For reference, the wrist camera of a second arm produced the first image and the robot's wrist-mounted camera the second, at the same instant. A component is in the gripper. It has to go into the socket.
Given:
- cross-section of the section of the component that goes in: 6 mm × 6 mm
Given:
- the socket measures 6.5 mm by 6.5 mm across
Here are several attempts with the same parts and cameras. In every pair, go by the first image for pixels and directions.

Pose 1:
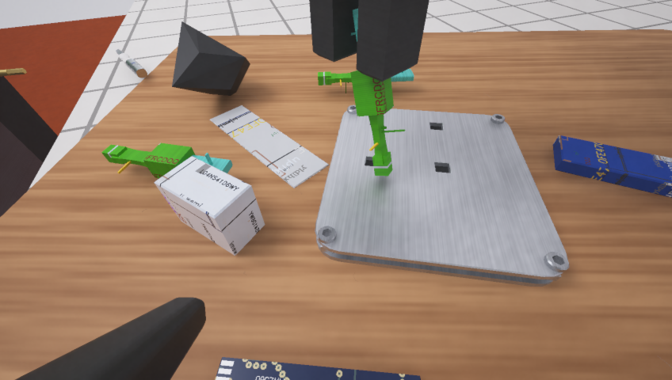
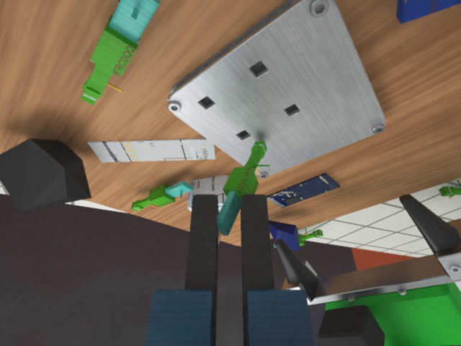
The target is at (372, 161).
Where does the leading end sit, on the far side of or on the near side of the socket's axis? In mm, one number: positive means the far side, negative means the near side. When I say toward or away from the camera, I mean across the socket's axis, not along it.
-10.5

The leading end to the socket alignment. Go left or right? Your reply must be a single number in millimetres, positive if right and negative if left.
-5.6

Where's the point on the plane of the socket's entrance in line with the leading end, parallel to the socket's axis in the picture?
(383, 178)

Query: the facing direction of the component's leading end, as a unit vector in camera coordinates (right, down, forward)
[0.19, 0.89, 0.41]

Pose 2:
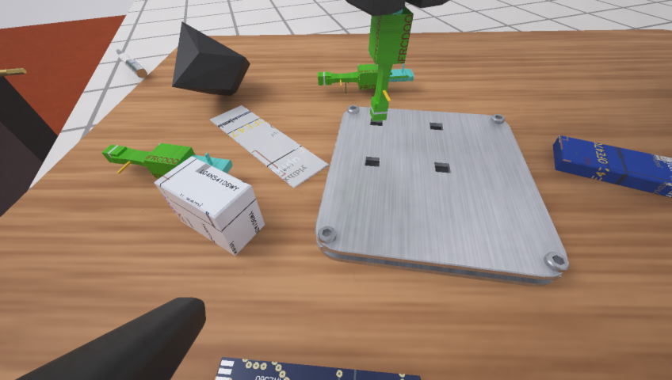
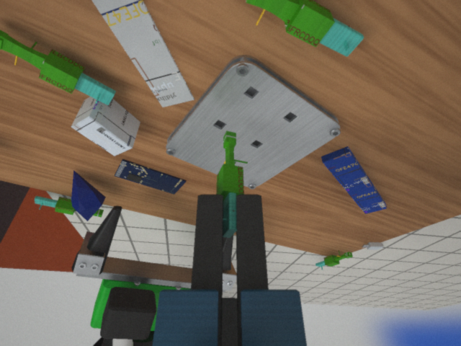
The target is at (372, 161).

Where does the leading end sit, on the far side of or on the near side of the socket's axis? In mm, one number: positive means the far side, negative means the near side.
11.1

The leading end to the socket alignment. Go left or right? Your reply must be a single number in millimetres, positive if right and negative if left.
-0.4

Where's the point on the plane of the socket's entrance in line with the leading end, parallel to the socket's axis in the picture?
(374, 146)

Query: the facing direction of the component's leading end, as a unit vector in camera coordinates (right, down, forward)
[-0.01, 0.68, 0.74]

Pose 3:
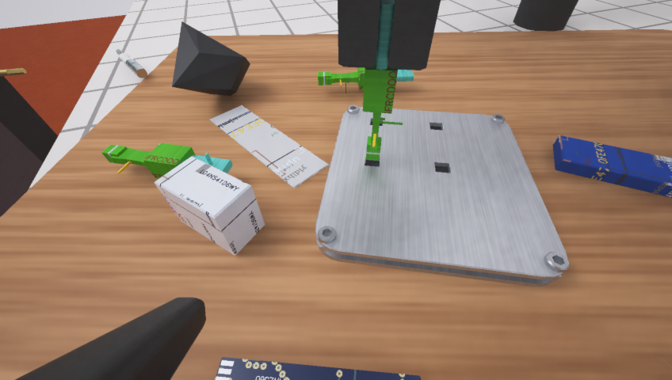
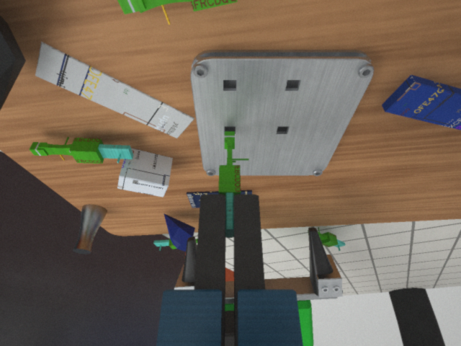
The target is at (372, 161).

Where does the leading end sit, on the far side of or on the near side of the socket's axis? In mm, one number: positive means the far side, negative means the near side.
-0.2

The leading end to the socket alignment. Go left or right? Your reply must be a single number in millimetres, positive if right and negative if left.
0.1

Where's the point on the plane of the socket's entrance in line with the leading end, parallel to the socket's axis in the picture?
(372, 161)

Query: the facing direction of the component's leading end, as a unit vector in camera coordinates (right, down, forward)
[0.02, 0.68, 0.73]

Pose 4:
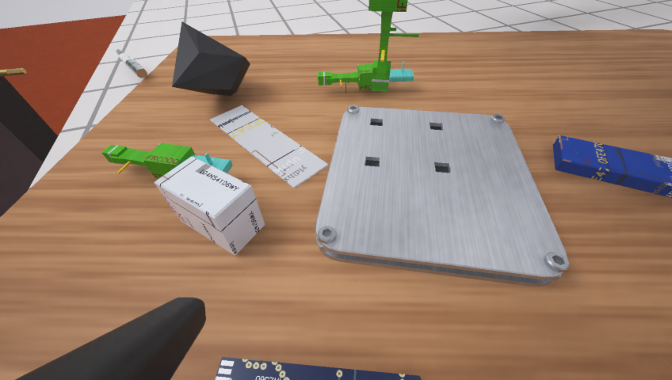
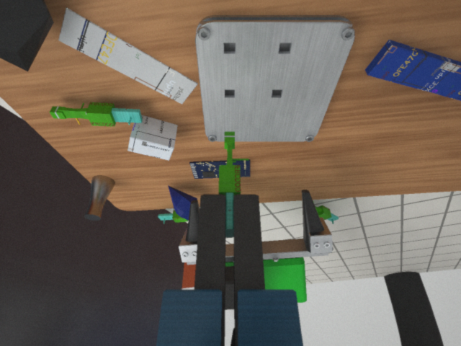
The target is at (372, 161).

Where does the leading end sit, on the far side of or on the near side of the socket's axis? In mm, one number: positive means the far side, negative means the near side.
0.0

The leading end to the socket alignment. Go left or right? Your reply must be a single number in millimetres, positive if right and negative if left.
0.0

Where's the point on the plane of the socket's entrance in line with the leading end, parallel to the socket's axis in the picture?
(372, 161)

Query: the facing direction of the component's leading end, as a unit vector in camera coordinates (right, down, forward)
[0.02, 0.68, 0.73]
